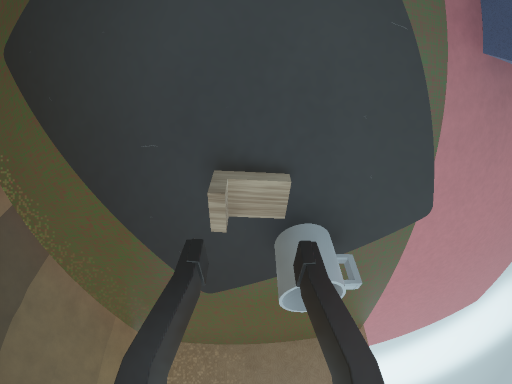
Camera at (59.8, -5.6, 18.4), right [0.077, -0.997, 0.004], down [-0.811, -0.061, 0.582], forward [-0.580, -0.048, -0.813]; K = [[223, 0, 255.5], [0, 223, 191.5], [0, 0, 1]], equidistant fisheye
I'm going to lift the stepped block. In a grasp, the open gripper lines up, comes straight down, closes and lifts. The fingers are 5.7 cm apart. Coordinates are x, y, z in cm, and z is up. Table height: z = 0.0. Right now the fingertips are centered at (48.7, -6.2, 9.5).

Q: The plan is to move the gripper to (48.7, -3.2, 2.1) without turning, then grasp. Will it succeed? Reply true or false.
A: true

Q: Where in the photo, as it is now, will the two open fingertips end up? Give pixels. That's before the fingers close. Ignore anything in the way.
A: (187, 184) and (250, 185)

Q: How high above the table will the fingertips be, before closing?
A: 2.1 cm

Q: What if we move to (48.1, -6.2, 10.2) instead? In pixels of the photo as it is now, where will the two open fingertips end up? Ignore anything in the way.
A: (205, 266) and (295, 267)

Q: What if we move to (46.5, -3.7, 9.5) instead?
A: (174, 267) and (253, 271)

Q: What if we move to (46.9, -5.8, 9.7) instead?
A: (201, 269) and (284, 271)

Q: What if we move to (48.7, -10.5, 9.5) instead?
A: (273, 256) and (354, 253)
